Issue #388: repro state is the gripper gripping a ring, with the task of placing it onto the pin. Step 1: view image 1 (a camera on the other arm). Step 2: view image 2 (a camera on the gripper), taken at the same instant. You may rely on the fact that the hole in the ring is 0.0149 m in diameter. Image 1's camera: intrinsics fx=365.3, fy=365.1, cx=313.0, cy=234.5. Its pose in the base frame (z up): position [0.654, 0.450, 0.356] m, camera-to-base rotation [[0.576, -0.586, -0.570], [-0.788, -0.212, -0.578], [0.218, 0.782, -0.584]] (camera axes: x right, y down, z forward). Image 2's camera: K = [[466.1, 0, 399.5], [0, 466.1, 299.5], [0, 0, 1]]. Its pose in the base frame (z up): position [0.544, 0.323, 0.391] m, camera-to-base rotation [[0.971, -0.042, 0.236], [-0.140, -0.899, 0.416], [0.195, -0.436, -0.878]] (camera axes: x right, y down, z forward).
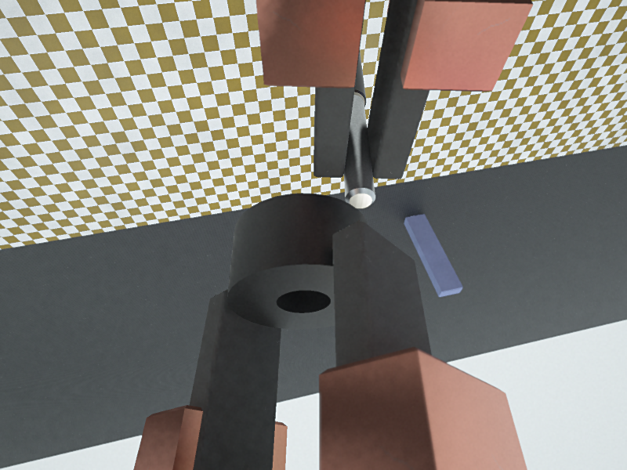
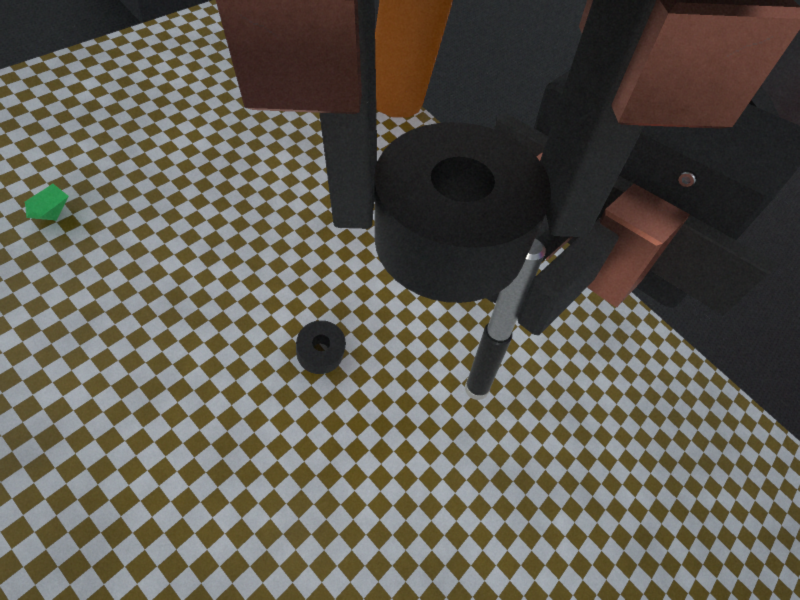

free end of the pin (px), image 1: (360, 201)
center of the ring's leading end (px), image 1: (302, 236)
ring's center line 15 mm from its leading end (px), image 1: (303, 280)
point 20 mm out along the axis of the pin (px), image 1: (365, 263)
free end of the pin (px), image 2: (531, 245)
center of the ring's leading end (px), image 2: (450, 239)
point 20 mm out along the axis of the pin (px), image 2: (552, 189)
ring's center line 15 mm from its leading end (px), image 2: (458, 199)
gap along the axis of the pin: 0.0012 m
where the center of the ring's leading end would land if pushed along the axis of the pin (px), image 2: (449, 242)
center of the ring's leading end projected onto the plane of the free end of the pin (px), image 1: (302, 233)
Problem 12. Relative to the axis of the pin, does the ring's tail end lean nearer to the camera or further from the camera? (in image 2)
nearer
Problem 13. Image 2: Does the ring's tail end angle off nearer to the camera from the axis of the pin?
yes
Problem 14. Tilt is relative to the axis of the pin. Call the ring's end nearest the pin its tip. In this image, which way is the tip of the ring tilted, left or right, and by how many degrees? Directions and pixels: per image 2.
Left, 2 degrees
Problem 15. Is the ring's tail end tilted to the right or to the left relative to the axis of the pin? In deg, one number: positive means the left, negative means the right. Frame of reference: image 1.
-3
